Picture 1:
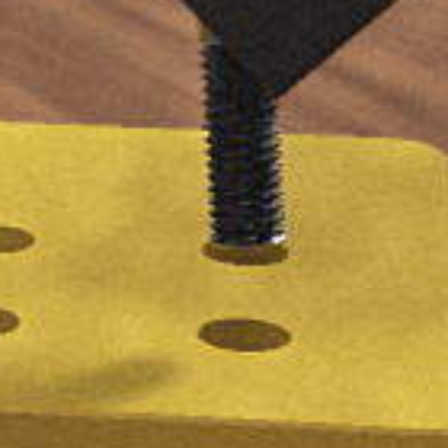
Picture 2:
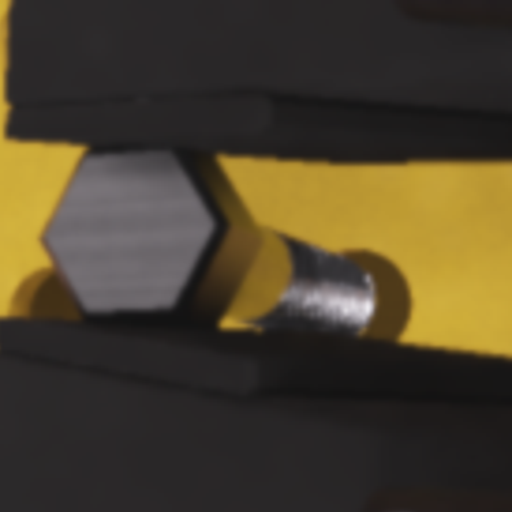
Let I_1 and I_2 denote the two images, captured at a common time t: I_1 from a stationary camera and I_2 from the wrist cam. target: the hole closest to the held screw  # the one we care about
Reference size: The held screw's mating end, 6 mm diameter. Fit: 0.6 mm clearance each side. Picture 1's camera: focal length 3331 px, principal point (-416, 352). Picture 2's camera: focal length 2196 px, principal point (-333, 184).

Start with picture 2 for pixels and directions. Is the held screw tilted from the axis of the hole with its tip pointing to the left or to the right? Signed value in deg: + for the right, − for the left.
+6.6

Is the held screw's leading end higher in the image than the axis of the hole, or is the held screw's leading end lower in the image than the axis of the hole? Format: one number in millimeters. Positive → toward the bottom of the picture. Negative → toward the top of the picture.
-0.2

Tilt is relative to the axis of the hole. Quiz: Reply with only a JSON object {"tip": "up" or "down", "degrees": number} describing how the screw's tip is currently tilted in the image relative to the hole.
{"tip": "down", "degrees": 6.9}
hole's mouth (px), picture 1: (243, 334)
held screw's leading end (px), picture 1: (248, 241)
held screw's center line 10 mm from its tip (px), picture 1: (241, 113)
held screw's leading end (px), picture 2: (330, 301)
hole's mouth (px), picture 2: (356, 302)
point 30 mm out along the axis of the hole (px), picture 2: (247, 307)
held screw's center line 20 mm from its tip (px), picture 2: (216, 261)
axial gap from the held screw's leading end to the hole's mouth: 7.6 mm
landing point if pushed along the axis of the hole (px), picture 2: (354, 300)
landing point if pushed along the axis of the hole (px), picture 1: (242, 334)

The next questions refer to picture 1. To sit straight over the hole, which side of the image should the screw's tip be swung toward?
Left

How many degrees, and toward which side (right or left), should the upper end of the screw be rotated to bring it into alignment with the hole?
6.3° to the right
